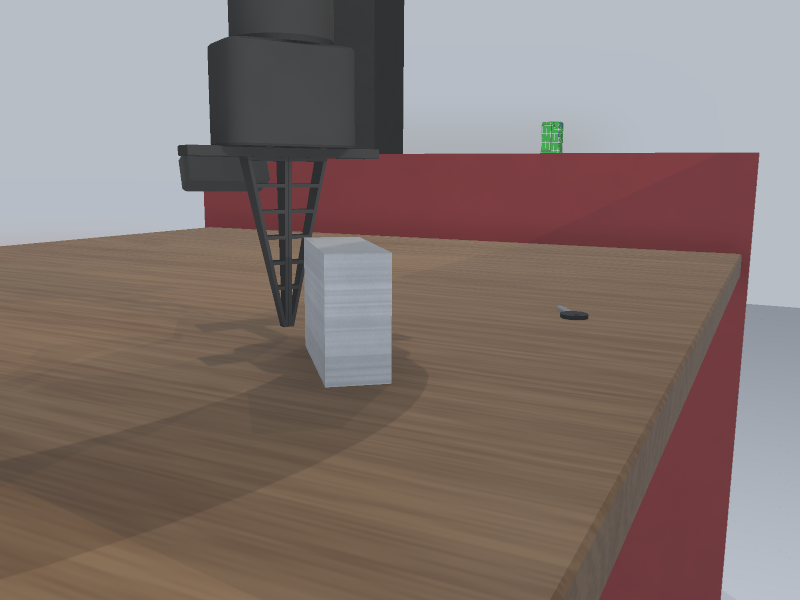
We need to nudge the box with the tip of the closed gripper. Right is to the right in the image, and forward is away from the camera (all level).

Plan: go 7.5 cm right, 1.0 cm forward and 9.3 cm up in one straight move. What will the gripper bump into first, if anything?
Nothing
